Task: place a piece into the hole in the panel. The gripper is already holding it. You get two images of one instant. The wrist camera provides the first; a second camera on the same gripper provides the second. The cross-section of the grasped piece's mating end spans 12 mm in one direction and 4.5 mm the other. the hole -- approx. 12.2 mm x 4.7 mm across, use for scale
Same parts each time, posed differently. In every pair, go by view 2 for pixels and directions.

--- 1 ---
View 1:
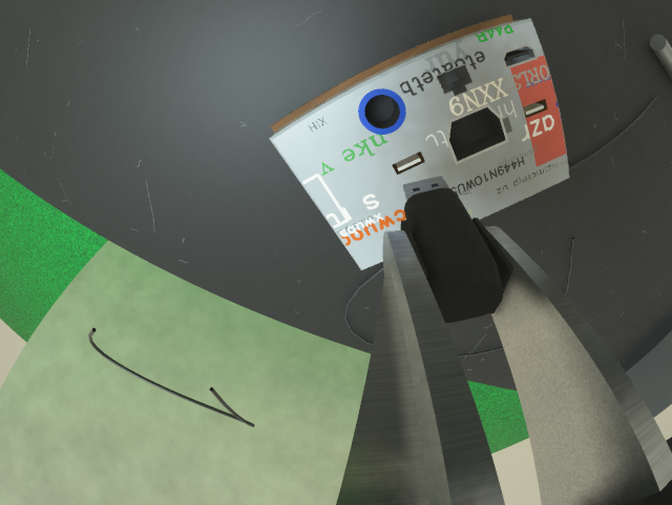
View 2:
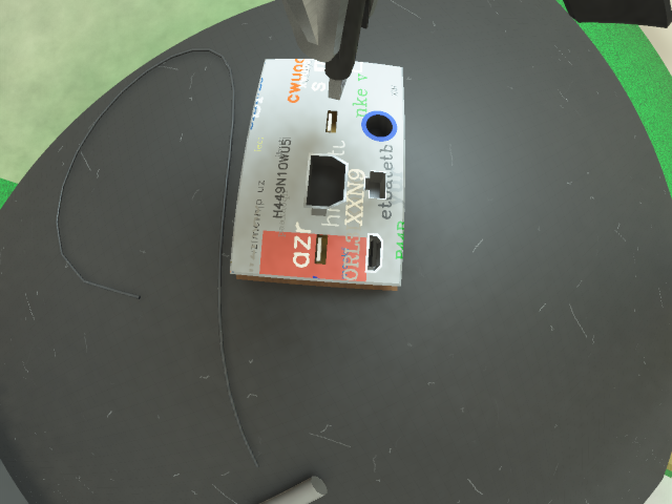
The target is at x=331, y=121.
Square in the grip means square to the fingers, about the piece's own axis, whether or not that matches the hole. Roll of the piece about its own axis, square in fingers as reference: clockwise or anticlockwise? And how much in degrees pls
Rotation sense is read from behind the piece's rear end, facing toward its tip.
16° anticlockwise
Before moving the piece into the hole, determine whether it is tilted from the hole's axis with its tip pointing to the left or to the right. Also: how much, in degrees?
2° left
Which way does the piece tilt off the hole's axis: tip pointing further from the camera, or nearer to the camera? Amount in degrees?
3° nearer
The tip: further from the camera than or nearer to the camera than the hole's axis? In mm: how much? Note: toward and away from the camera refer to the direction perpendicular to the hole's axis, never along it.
0.4 mm nearer

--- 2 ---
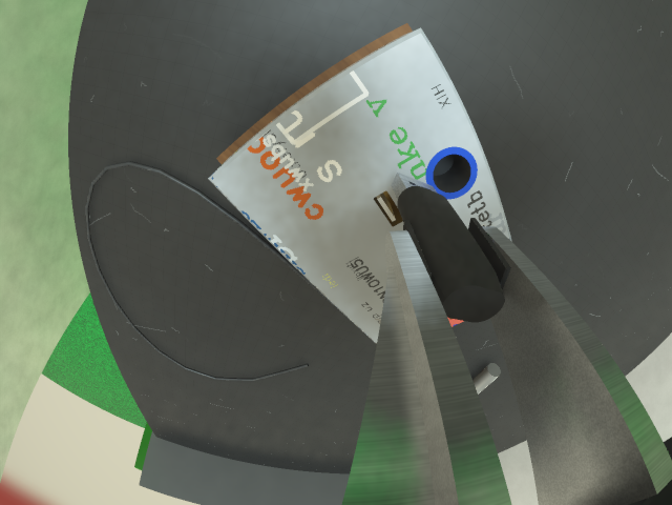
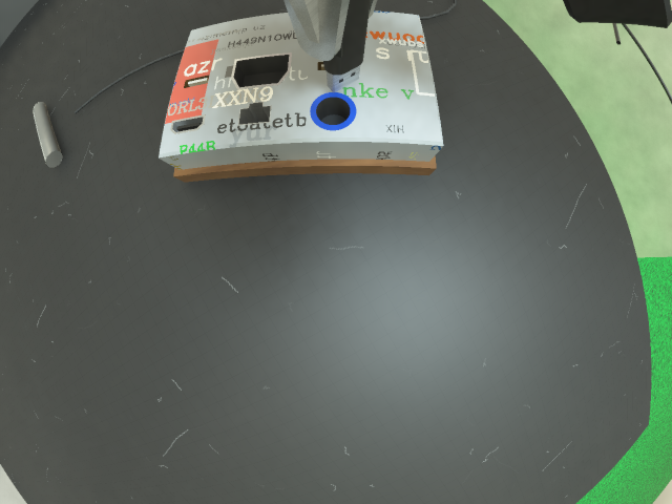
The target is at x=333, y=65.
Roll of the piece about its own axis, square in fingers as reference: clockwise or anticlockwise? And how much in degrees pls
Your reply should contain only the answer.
23° clockwise
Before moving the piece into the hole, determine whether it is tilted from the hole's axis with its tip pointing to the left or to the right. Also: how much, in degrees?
0°
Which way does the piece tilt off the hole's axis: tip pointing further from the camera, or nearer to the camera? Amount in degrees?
0°
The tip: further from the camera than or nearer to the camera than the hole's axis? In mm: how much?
9.6 mm nearer

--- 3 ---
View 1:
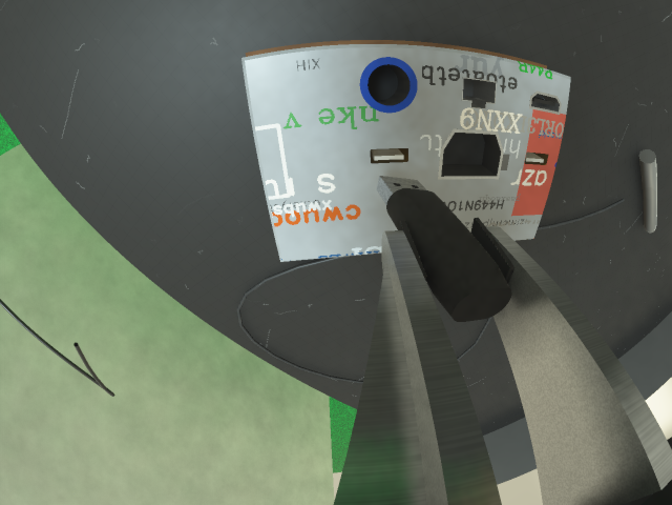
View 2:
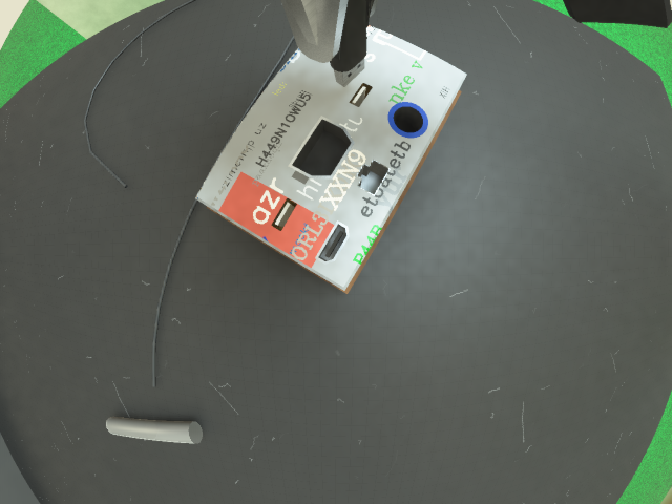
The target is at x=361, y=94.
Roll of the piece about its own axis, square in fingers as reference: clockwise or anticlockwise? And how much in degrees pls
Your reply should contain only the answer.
12° clockwise
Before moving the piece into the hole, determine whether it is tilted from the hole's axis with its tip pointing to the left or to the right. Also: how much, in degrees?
3° right
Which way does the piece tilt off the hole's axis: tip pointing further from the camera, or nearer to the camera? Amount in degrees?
4° further
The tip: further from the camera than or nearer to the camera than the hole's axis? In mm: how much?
2.5 mm further

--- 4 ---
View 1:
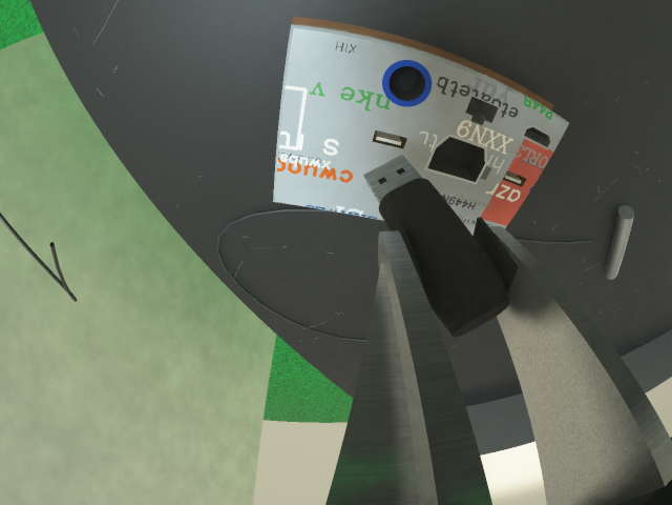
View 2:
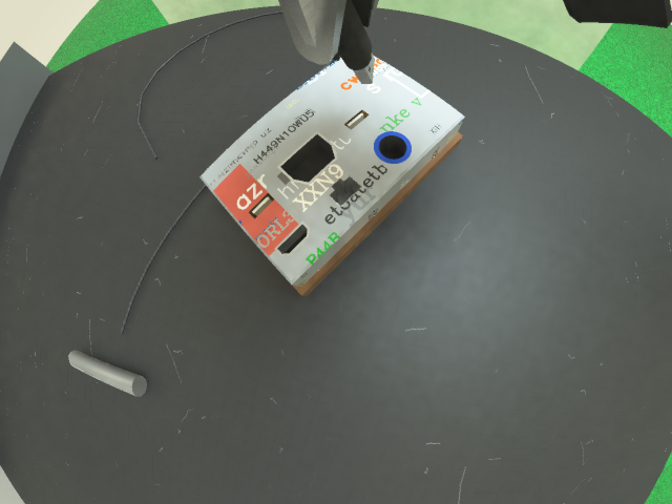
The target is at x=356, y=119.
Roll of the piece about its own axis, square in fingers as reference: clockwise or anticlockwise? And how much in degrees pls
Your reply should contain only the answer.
21° anticlockwise
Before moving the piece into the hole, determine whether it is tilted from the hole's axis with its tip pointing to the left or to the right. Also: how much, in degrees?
14° right
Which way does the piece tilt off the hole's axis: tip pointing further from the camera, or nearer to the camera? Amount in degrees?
13° further
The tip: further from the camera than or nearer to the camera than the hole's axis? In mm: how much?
2.1 mm further
